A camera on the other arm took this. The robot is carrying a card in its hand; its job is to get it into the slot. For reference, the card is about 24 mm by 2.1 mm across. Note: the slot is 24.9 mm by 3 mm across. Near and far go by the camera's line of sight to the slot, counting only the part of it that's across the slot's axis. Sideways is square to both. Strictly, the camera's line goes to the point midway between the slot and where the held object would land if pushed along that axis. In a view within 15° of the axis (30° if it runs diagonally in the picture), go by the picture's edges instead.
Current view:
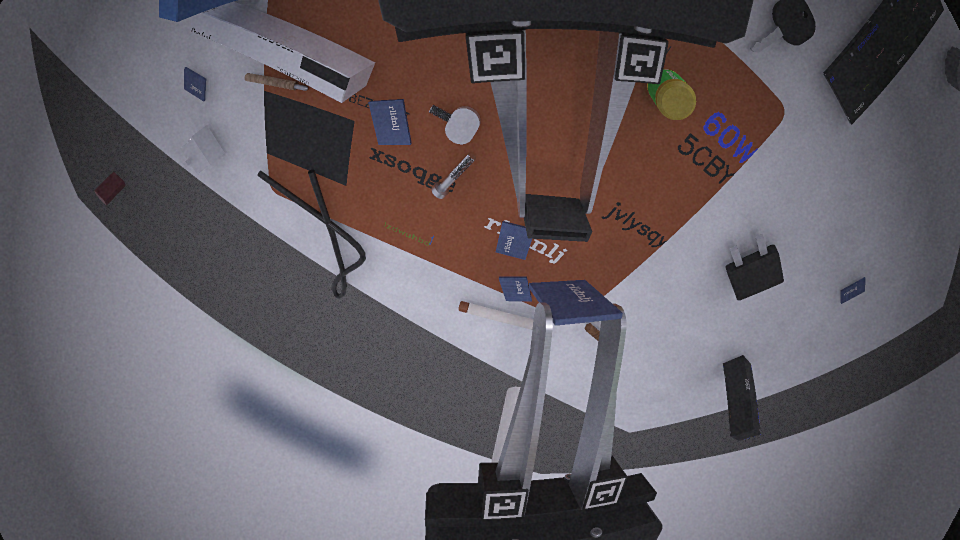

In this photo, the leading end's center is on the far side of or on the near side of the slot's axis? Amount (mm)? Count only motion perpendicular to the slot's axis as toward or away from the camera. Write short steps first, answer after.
Leading end at [557, 283], slot at [560, 234]
Gap along the axis ≈ 23.4 mm
Pushed straight in, it lands at [547, 241]
Its miss has a component of 3.5 px to the far side
Scale that way ≈ 1.56 px/mm
Offset = 3.5 / 1.56 = 2.2 mm
=> 2.2 mm to the far side

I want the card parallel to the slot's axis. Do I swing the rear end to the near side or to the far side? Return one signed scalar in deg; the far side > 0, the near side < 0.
+28

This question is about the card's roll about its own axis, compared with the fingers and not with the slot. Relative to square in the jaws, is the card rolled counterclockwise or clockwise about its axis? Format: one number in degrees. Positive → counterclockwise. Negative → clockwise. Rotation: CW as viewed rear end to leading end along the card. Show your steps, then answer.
Across its leading end, its midline runs from [528, 285] to [584, 281]
Square in the fingers, that would run from [528, 283] to [584, 283]
So it's rolled about 4° counterclockwise
=> +4

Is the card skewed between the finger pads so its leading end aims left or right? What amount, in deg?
3° left

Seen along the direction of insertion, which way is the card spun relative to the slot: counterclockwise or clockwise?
It's spun counterclockwise.

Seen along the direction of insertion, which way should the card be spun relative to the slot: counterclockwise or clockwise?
It should be spun clockwise.

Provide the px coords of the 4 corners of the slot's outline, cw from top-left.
[534, 230], [587, 233], [585, 238], [532, 235]

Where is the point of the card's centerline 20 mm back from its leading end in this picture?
[576, 304]

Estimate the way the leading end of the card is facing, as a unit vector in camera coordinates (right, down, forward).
[-0.11, -0.32, 0.94]

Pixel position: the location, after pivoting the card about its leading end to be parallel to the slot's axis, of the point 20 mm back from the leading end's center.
[566, 326]
